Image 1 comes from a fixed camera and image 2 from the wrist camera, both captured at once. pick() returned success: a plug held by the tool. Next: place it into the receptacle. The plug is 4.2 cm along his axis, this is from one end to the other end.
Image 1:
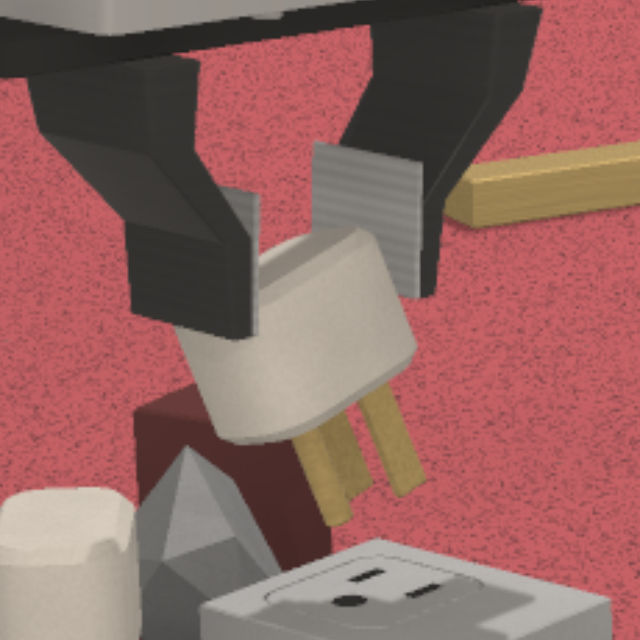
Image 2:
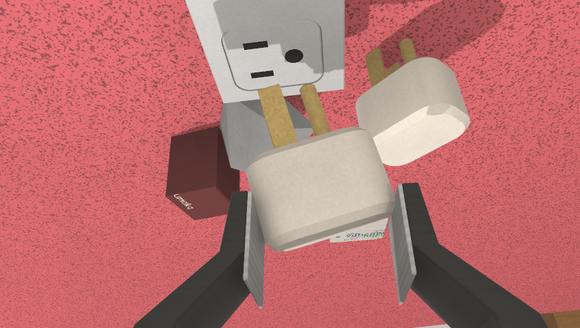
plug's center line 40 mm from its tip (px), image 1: [274, 281]
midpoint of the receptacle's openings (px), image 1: [373, 591]
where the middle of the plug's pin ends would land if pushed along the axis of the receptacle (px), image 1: [368, 598]
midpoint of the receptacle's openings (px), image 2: [275, 58]
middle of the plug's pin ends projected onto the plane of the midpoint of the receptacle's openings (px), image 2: [284, 53]
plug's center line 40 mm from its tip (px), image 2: [330, 224]
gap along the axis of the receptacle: 15.8 mm
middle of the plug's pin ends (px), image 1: [364, 505]
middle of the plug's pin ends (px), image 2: [287, 92]
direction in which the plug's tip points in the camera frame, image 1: [0.37, 0.90, 0.23]
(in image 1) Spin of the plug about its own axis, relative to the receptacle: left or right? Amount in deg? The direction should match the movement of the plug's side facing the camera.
left, 1 degree
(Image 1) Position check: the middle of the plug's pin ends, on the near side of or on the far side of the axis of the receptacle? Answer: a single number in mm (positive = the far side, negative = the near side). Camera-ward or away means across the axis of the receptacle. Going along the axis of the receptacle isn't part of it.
-3.4
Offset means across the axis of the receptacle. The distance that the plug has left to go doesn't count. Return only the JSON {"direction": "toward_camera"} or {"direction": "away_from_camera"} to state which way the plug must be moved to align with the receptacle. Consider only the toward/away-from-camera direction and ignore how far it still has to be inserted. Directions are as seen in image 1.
{"direction": "away_from_camera"}
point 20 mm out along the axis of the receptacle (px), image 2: [278, 108]
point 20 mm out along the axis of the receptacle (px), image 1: [368, 474]
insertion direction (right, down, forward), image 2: [-0.06, -0.85, 0.52]
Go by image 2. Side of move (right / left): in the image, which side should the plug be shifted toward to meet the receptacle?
Left
